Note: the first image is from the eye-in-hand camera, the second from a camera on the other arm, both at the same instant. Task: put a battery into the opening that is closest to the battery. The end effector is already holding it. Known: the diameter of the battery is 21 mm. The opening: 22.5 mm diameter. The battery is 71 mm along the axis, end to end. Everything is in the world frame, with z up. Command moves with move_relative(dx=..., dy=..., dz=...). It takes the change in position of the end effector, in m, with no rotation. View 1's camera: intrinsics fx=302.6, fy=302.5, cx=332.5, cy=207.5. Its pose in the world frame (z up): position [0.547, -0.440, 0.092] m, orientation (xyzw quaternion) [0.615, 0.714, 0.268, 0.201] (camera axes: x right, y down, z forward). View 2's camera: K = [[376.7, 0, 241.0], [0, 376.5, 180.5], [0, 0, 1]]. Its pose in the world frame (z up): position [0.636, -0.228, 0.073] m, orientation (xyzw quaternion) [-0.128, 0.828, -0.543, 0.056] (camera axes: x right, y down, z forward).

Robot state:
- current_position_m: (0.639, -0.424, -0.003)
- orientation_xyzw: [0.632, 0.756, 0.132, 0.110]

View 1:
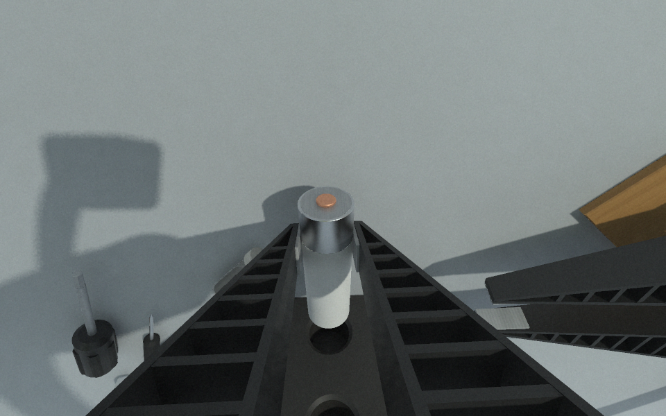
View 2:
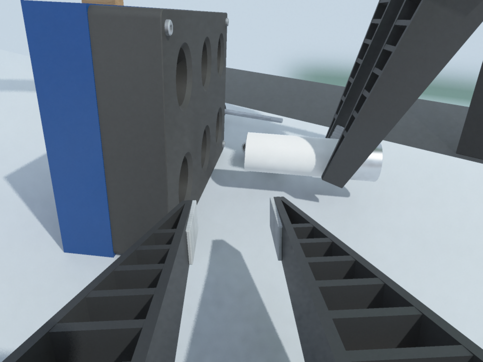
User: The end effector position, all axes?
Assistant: (0.639, -0.424, -0.003)
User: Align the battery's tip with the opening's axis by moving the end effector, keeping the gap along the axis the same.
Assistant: move_relative(dx=0.000, dy=0.000, dz=0.000)
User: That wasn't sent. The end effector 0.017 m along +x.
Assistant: move_relative(dx=0.017, dy=0.000, dz=0.000)
